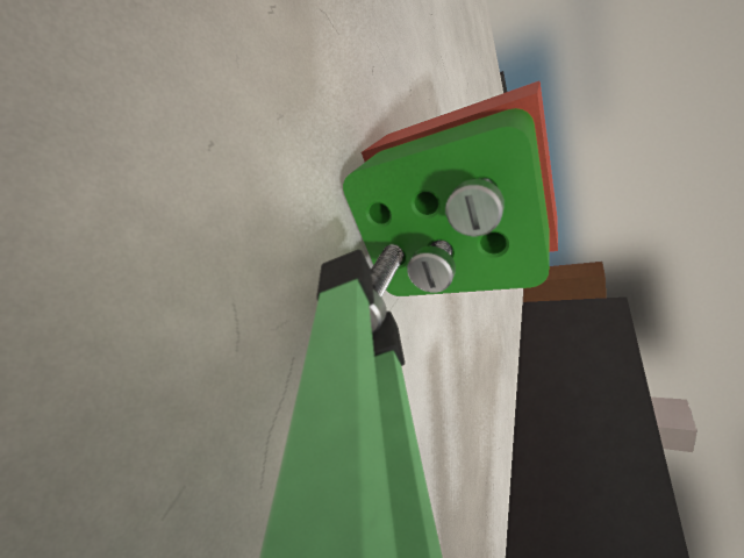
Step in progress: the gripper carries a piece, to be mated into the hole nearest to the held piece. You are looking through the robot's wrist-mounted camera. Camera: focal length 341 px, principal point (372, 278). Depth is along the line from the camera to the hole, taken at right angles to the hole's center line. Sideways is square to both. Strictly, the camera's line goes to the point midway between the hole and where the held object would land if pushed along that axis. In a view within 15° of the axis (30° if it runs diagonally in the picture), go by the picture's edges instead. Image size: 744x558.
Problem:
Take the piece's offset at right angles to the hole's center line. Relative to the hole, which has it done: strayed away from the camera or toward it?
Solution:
toward
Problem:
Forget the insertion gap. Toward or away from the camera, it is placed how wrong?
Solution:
Too much toward the camera
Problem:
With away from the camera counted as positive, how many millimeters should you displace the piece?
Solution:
3.0 mm
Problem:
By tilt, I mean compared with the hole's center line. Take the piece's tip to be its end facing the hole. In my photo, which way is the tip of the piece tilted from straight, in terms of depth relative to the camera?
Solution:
Away from the camera
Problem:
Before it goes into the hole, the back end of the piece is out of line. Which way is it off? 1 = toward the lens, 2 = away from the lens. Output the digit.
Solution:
1
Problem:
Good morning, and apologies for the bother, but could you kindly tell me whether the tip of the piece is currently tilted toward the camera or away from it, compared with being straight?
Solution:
Away
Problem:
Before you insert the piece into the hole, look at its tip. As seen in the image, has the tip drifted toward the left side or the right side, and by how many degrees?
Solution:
The left side, 2.2 degrees
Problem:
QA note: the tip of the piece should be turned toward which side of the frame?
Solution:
Right
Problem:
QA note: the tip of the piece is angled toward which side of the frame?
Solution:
Left
